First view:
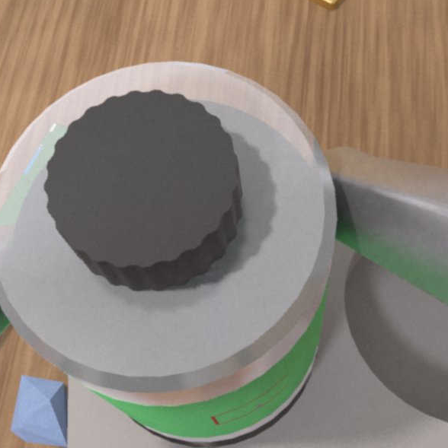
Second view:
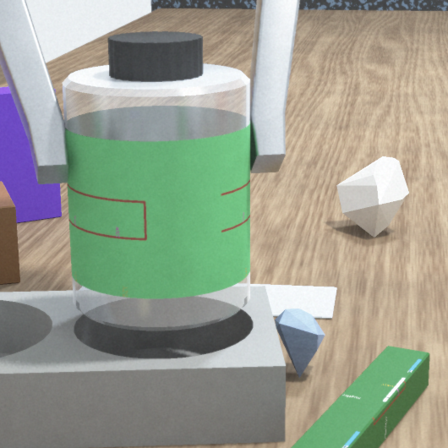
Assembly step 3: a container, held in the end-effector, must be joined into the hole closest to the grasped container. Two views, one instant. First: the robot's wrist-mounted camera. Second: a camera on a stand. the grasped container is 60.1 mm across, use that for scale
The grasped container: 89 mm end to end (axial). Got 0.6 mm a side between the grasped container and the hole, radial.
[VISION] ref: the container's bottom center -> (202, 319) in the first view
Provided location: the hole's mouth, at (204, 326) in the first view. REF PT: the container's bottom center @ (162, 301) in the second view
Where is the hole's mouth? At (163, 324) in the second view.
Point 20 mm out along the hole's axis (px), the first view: (195, 307)
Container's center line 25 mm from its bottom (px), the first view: (190, 292)
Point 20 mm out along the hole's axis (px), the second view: (162, 269)
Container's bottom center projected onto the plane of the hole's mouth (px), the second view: (162, 324)
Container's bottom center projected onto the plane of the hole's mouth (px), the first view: (205, 327)

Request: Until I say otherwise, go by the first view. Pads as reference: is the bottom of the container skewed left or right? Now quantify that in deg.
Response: 0°
